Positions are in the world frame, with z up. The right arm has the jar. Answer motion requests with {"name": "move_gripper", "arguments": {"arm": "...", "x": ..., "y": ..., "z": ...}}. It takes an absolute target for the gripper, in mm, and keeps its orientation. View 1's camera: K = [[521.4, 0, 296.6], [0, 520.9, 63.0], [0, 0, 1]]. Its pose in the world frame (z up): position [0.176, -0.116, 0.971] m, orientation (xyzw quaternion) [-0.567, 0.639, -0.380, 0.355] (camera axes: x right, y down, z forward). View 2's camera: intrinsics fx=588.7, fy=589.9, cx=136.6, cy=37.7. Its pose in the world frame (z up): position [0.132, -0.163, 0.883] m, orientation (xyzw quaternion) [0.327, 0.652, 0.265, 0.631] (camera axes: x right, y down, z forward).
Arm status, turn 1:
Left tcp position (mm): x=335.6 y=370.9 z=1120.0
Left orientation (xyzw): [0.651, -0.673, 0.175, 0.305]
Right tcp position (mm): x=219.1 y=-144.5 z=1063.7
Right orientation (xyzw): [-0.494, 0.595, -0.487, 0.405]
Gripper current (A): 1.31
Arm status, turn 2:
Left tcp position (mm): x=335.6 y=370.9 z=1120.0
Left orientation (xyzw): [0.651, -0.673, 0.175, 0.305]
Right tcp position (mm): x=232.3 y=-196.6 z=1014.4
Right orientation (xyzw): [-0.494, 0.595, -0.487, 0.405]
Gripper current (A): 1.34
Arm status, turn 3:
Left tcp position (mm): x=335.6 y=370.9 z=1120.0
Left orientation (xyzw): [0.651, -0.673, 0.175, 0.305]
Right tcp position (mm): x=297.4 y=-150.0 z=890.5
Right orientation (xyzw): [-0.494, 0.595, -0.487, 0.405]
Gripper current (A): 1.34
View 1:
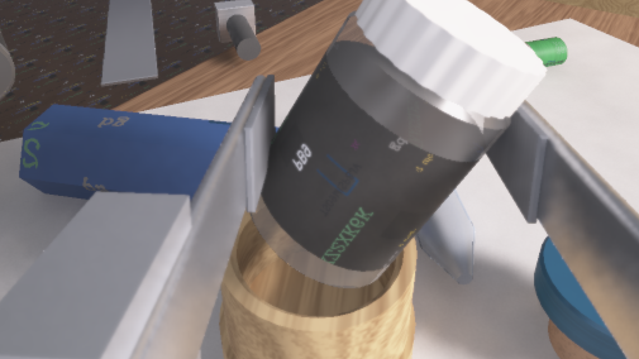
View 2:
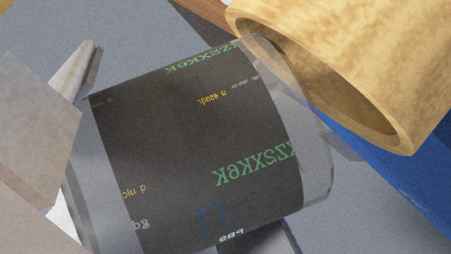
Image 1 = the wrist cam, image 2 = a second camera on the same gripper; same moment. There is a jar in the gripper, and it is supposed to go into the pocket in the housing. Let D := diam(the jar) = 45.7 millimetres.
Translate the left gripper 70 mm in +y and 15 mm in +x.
{"name": "move_gripper", "arguments": {"arm": "left", "x": 350.6, "y": 440.9, "z": 1120.0}}
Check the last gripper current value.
1.34 A
